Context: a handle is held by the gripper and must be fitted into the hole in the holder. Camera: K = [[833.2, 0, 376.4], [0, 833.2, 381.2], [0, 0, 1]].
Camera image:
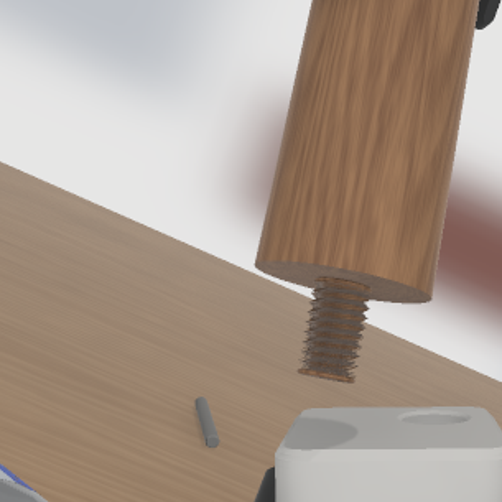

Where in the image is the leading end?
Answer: (325, 378)
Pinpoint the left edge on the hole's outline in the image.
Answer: (400, 417)
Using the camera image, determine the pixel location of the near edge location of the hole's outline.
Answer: (436, 423)
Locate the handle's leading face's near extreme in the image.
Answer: (324, 377)
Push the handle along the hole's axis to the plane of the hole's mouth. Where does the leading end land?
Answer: (326, 429)
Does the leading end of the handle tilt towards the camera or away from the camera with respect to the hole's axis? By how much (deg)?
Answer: 11 deg towards
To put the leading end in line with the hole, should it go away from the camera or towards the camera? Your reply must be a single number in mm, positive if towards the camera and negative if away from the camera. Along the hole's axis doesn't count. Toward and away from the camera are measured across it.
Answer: -9.1
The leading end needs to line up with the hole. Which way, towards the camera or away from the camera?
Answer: away
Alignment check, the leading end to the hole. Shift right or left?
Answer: right
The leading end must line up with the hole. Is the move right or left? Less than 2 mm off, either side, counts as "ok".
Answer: right
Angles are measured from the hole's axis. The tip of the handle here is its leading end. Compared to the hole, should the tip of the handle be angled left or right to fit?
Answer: Right.
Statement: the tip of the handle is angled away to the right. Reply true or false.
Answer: false
